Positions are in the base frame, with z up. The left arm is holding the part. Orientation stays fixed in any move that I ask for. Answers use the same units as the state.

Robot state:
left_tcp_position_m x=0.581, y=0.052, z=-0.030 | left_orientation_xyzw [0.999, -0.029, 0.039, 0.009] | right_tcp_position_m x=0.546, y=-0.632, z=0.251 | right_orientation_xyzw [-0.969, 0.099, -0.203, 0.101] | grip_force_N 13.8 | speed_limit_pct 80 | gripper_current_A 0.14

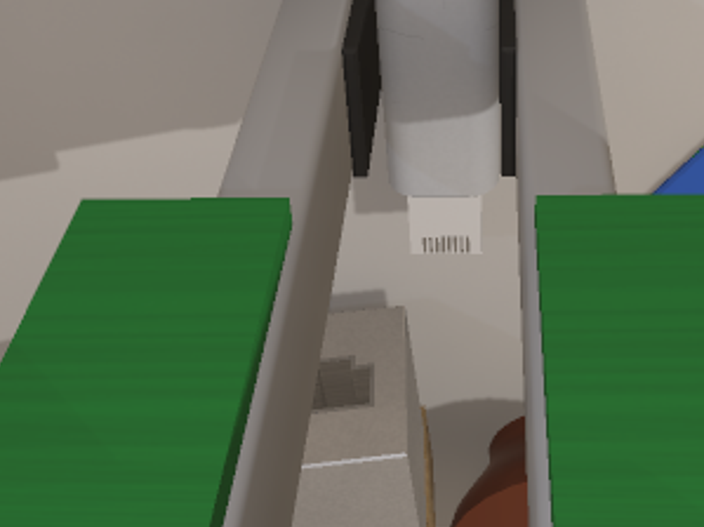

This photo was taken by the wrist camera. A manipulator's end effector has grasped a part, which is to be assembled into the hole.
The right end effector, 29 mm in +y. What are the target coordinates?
x=0.546, y=-0.603, z=0.251
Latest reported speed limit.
80%
